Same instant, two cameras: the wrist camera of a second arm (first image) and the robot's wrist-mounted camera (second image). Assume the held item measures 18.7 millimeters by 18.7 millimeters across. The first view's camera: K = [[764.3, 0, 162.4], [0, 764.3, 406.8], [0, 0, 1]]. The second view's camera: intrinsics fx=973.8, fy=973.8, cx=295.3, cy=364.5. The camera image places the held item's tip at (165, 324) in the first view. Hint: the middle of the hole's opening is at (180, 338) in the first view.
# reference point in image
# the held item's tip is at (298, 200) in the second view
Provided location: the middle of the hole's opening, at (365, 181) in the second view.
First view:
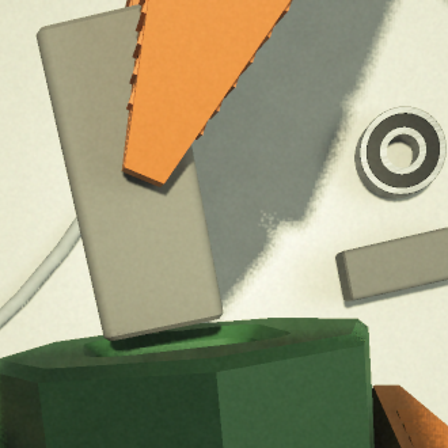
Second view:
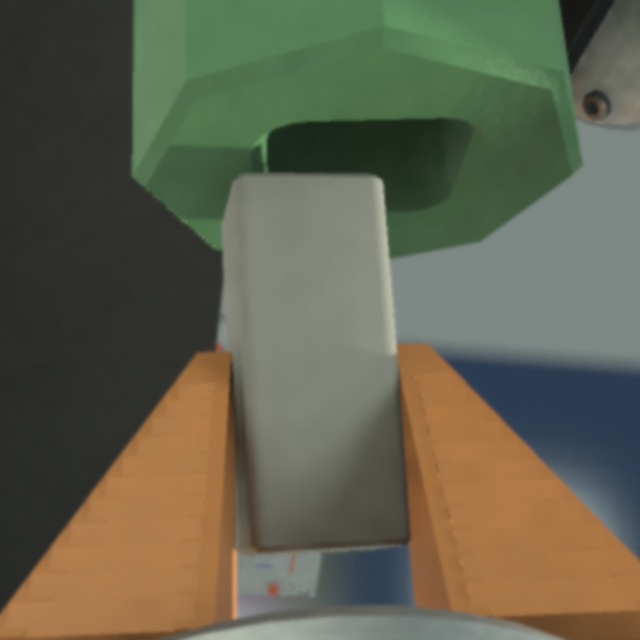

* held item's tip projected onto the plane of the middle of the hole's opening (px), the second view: (297, 187)
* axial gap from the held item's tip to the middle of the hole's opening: 2 mm
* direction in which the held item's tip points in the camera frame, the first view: [0.20, 0.96, 0.21]
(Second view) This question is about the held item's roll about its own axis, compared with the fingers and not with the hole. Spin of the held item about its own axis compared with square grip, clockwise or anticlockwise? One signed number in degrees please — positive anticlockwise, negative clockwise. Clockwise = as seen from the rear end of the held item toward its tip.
-10
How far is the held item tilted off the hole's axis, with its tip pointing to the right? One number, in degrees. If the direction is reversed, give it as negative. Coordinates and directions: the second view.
-1
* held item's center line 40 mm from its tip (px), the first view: (111, 66)
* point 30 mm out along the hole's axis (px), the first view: (160, 132)
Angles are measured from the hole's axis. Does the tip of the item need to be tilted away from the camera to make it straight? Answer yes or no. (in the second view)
yes
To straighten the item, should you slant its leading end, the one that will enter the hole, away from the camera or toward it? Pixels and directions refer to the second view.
away
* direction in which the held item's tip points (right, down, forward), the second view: [-0.06, -0.98, 0.21]
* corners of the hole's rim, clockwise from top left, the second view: (266, 131), (482, 125), (445, 222), (267, 227)
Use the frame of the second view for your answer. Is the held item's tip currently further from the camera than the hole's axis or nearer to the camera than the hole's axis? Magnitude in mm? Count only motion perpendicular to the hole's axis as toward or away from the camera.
0 mm
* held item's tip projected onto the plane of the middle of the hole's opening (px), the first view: (166, 335)
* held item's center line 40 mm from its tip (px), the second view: (317, 507)
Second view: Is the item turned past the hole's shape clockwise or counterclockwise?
clockwise
